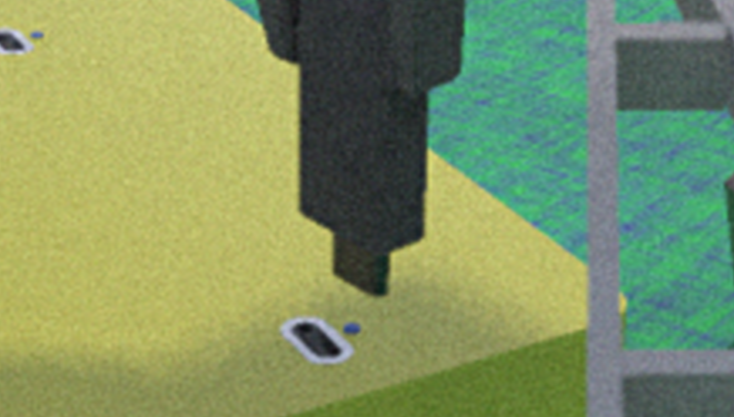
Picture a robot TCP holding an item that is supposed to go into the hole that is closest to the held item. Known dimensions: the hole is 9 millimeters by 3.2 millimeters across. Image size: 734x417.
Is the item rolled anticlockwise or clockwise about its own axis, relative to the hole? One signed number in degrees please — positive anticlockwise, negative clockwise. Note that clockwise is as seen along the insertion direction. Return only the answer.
13

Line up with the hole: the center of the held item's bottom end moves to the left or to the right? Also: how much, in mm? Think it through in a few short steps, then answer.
Leading end at (360, 284), hole at (316, 340)
Gap along the axis ≈ 7.7 mm
Pushed straight in, it lands at (361, 344)
Its miss has a component of 44.8 px to the right
Scale that way ≈ 9.0 px/mm
Offset = 44.8 / 9.0 = 5.0 mm
=> Left, 5.0 mm

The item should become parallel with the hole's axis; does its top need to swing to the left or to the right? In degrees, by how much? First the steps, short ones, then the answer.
Leading end at (360, 284)
30 mm back along its center line: (363, 30)
If it were straight, that would be at (356, 30)
The difference has a component of 6.3 px to the right
At about 9.65 px/mm, that's 6.3 / 9.65 = 0.7 mm
Its top leans asin(0.7 / 30) = 1° that way, so its leading end points to the left
=> Left, 1°
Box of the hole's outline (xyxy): [291, 322, 342, 358]
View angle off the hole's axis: 60°
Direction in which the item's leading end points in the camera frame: [-0.05, 0.91, 0.40]
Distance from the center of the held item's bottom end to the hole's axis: 5.1 mm
